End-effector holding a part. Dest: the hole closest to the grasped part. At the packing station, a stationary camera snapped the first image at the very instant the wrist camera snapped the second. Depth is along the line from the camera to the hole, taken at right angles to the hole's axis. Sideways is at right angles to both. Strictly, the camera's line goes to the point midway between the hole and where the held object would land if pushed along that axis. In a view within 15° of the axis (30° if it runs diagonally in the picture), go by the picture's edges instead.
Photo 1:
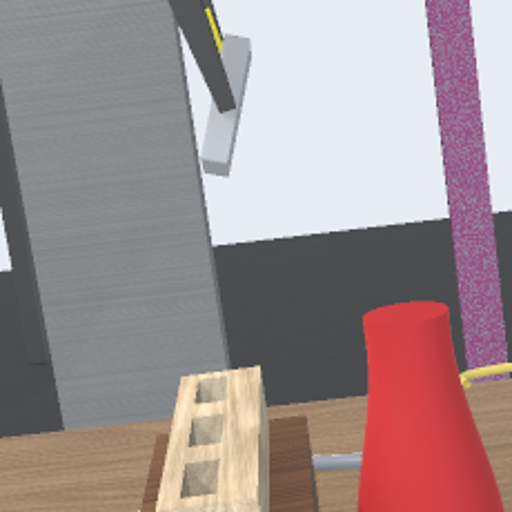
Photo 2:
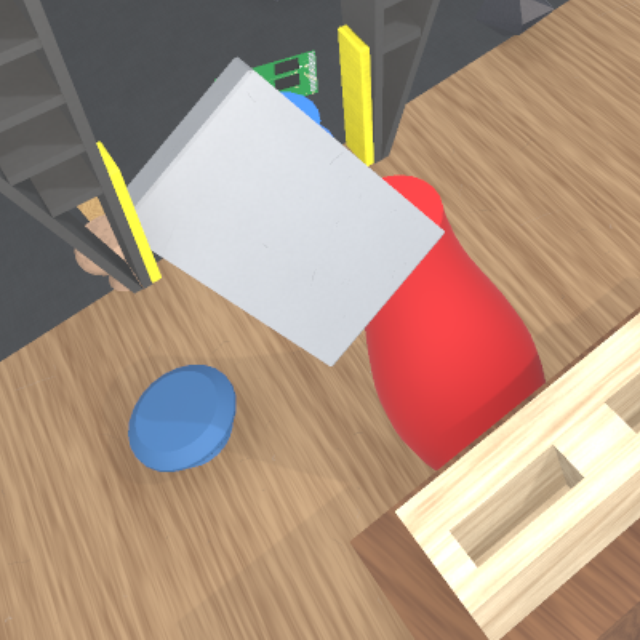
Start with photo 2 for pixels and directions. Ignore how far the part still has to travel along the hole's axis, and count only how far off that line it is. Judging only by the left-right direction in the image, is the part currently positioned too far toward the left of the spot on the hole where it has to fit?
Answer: Yes
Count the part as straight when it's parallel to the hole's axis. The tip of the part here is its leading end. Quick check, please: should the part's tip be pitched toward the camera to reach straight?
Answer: No
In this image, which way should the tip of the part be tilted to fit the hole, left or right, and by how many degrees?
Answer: Left, 21.6 degrees
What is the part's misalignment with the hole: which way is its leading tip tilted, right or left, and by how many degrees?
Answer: Right, 21.6 degrees
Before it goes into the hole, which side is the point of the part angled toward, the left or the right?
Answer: It's angled toward the right.
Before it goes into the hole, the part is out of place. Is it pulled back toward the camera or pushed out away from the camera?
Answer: Pushed out
